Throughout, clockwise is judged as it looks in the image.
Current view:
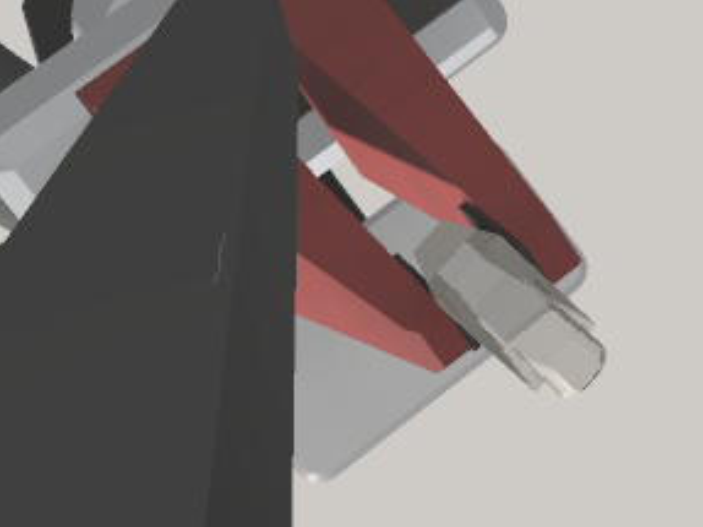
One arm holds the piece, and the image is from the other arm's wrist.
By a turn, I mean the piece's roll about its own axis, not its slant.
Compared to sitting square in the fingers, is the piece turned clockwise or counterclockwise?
counterclockwise
